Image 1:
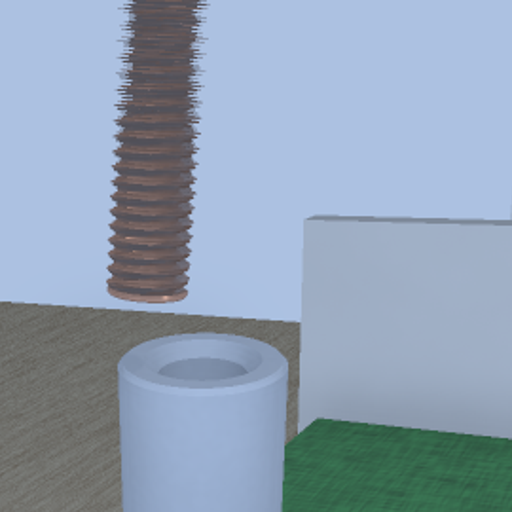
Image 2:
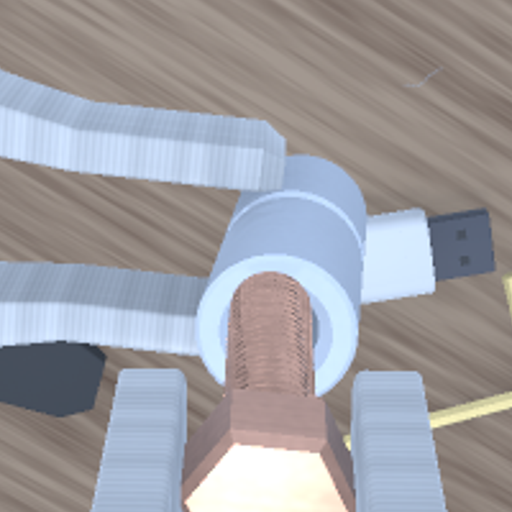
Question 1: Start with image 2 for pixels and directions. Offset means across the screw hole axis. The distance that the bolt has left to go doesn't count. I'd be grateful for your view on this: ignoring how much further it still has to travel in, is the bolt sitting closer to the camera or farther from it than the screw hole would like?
closer
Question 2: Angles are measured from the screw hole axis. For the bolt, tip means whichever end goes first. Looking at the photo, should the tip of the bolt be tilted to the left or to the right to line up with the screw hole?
To the right.
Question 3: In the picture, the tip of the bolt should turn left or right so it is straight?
right
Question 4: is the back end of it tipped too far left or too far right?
right
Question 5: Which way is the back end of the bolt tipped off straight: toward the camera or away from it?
The back end is tipped away from the camera.
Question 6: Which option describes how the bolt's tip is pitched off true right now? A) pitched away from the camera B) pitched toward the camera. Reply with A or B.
B
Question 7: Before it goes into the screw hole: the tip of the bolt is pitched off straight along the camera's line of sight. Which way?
Toward the lens
